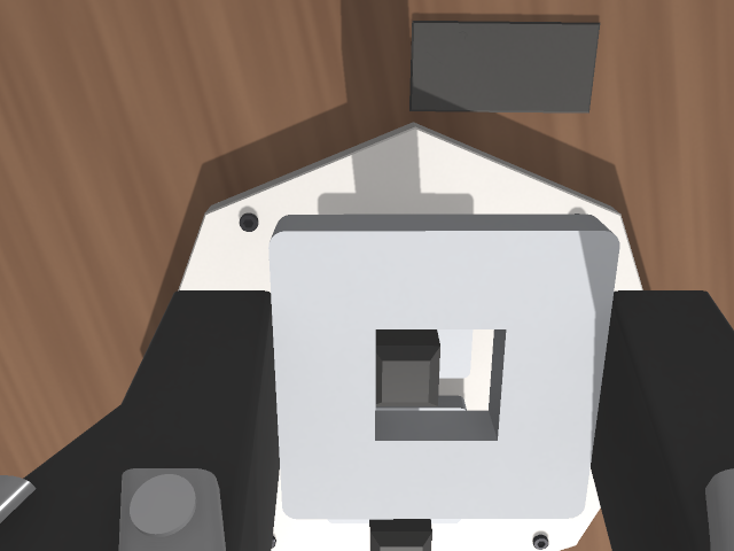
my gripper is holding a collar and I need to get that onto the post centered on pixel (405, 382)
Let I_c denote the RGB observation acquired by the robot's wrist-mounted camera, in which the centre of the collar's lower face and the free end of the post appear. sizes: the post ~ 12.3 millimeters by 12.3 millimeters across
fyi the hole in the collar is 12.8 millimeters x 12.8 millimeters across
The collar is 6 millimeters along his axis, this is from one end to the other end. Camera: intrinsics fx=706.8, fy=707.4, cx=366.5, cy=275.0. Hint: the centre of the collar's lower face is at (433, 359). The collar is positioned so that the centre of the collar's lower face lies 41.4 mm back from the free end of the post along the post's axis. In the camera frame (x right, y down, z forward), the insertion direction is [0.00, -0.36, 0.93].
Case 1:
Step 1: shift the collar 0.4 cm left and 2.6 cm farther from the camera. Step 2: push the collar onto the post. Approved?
Yes. It's already straight, so go ahead.
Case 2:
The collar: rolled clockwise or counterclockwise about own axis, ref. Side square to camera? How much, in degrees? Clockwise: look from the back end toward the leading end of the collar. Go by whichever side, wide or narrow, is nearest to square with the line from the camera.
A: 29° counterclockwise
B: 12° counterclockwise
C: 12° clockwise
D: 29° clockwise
C
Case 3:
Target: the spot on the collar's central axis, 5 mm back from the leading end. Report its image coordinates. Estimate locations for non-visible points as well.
(437, 382)
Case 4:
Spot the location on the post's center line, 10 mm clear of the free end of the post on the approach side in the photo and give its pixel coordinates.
(408, 412)
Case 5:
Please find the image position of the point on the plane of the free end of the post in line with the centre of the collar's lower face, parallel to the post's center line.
(411, 240)
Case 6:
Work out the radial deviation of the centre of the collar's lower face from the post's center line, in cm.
2.6
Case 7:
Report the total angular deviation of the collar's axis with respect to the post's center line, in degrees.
0
